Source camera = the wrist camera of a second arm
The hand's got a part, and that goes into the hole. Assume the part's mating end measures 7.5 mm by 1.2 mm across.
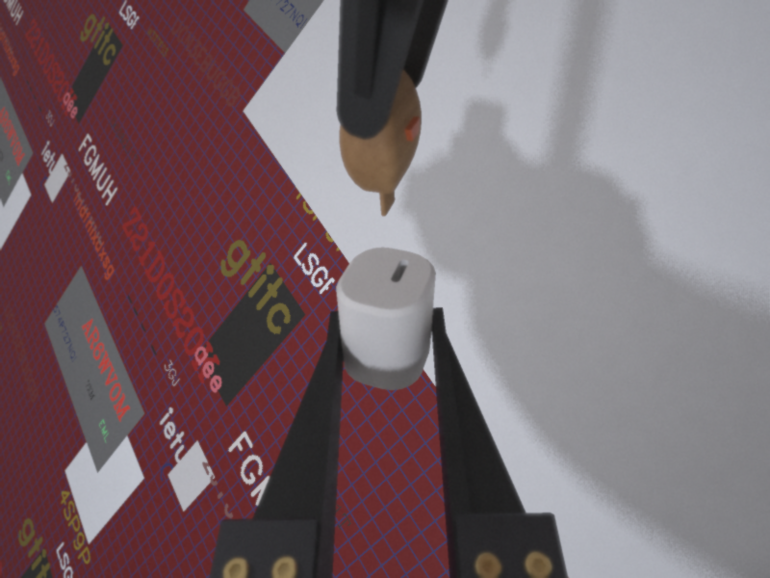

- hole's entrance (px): [399, 270]
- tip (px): [388, 208]
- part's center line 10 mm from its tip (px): [385, 169]
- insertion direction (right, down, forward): [0.01, 0.74, 0.67]
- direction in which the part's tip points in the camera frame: [0.07, 0.74, 0.67]
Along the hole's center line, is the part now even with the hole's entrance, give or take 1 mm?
no
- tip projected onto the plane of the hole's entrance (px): [388, 244]
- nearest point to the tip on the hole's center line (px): [400, 233]
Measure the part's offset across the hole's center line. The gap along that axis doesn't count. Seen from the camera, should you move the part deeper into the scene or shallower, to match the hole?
Shallower
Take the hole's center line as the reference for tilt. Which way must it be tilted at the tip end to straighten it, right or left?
left
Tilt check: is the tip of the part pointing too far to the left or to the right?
right
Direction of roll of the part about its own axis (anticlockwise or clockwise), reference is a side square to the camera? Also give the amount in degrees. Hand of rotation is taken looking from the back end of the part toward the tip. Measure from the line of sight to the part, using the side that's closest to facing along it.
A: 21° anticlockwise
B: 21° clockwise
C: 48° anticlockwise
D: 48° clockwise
B
